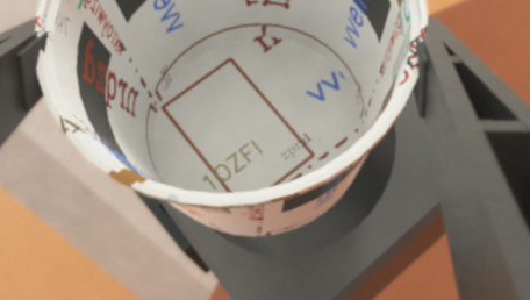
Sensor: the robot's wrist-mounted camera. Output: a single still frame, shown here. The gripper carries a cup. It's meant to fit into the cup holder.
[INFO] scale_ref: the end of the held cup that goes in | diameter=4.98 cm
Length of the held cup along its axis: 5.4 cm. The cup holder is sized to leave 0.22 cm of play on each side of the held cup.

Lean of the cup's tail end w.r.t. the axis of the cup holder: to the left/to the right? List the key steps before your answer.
Leading end at (258, 129)
50 mm back along its center line: (233, 25)
If it were straight, that would be at (177, 42)
The difference has a component of 53.5 px to the right
At about 5.42 px/mm, that's 53.5 / 5.42 = 9.9 mm
Its tail end leans asin(9.9 / 50) = 11° that way, so its leading end points to the left
So: right
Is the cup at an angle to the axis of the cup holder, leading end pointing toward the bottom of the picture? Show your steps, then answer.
Leading end at (258, 129)
50 mm back along its center line: (233, 25)
If it were straight, that would be at (177, 42)
The difference has a component of 14.3 px toward the top of the picture
At about 5.18 px/mm, that's 14.3 / 5.18 = 2.8 mm
Its tail end leans asin(2.8 / 50) = 3° that way, so its leading end points toward the bottom of the picture
So: yes
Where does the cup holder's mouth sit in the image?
(287, 145)
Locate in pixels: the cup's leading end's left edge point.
(151, 129)
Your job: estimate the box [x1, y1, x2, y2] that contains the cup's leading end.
[150, 34, 365, 236]
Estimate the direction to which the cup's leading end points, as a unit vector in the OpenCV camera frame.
[0.02, 0.43, 0.90]
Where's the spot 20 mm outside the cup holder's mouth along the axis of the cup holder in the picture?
(264, 120)
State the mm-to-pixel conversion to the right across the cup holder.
3.9
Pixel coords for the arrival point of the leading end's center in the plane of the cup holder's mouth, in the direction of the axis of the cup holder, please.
(275, 148)
